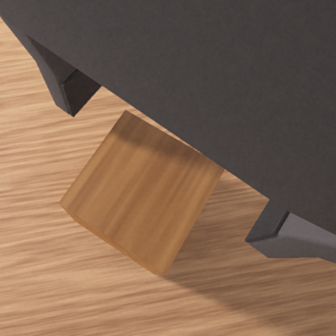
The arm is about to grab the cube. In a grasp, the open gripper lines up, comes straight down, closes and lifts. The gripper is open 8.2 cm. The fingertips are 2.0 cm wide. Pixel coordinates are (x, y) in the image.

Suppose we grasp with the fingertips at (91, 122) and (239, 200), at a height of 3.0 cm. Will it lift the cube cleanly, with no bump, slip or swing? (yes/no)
yes
